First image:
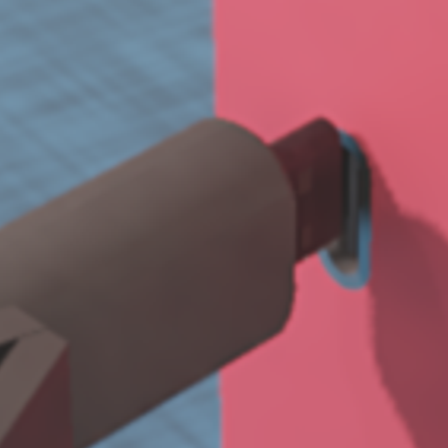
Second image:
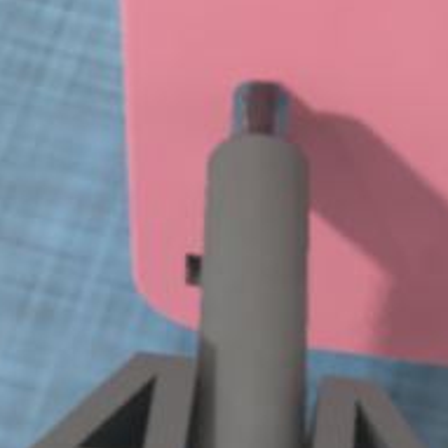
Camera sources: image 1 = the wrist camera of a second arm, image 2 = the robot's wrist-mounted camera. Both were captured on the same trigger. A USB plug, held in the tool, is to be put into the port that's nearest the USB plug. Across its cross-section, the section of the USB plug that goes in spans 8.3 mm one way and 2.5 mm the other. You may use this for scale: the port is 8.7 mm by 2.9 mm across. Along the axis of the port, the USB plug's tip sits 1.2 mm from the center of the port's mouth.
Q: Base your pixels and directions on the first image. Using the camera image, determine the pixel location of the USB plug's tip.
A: [328, 179]

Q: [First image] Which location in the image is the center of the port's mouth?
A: [343, 209]

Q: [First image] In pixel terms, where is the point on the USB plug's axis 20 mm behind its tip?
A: [79, 320]

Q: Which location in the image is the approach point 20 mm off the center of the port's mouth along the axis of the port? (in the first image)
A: [77, 338]

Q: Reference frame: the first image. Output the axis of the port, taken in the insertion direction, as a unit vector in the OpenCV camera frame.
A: [0.74, -0.43, 0.51]

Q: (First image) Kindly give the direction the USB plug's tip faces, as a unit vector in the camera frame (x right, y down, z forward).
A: [0.68, -0.47, 0.56]

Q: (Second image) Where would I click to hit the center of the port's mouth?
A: [258, 118]

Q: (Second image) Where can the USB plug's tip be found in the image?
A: [259, 111]

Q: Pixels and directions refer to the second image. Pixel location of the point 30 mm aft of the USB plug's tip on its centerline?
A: [248, 426]

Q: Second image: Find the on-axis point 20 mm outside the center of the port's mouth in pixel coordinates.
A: [231, 313]

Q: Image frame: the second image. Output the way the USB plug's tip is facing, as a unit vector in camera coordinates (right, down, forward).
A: [-0.01, -0.91, 0.41]

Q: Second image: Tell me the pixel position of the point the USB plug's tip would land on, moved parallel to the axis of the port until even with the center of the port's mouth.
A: [261, 100]

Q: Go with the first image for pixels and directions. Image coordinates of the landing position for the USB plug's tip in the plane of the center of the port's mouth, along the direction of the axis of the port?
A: [344, 171]

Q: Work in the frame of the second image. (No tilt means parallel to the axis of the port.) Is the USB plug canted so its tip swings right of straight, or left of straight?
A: Left

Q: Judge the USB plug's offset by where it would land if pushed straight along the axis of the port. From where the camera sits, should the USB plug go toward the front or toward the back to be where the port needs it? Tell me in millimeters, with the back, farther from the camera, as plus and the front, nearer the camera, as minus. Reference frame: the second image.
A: +2.6 mm

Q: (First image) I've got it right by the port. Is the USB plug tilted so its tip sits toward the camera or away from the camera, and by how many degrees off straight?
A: Tip away from the camera, 4°
